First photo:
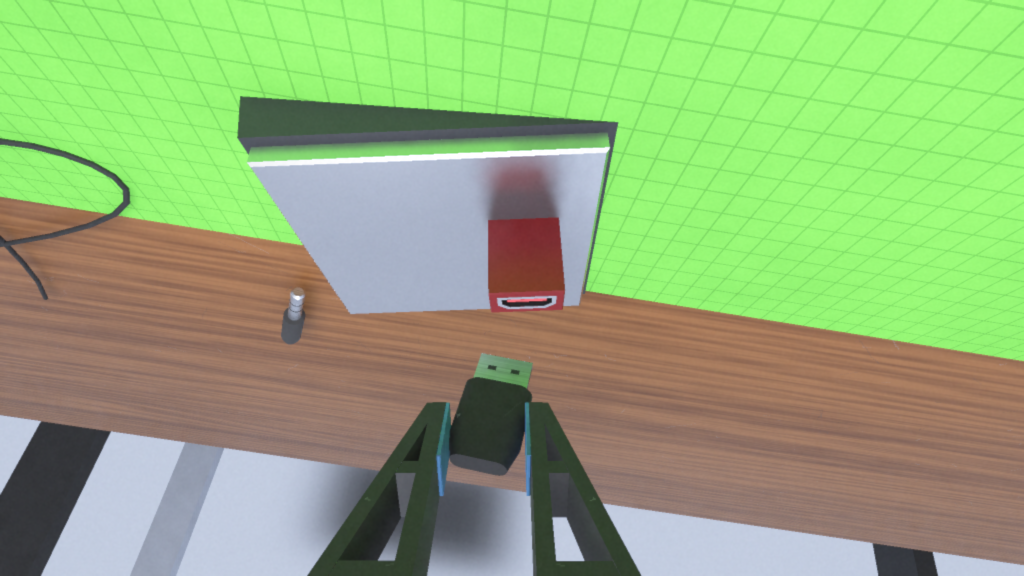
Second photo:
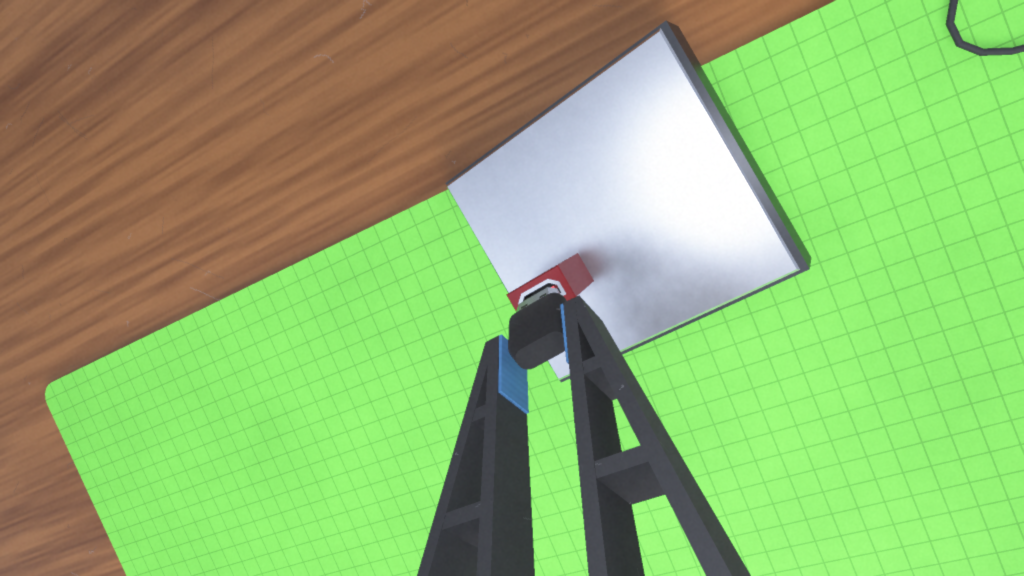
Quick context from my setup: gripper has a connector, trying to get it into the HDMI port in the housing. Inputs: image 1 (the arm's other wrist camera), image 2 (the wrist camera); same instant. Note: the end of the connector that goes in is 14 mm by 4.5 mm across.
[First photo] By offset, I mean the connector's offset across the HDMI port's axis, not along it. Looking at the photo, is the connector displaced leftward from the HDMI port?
Yes

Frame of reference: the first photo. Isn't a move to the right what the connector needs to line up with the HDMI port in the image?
Yes

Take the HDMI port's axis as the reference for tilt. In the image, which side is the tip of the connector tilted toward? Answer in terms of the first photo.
Right

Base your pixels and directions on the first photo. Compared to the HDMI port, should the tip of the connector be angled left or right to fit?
Left.

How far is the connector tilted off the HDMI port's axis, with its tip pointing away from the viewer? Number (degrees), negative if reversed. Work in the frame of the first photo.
18

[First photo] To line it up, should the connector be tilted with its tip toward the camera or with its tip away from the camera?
Tilt it 18° with its tip toward the camera.
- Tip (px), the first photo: [507, 362]
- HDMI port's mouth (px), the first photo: [526, 302]
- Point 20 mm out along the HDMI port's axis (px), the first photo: [529, 369]
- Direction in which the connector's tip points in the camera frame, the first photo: [0.21, -0.67, 0.71]
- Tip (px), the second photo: [537, 301]
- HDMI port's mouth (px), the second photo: [539, 295]
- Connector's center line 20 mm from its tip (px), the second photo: [539, 331]
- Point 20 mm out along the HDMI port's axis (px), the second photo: [517, 311]
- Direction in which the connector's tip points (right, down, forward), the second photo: [0.01, -0.36, 0.93]
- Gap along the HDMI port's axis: 18.0 mm
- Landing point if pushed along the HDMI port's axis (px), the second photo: [555, 288]
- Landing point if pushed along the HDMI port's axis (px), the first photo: [505, 303]
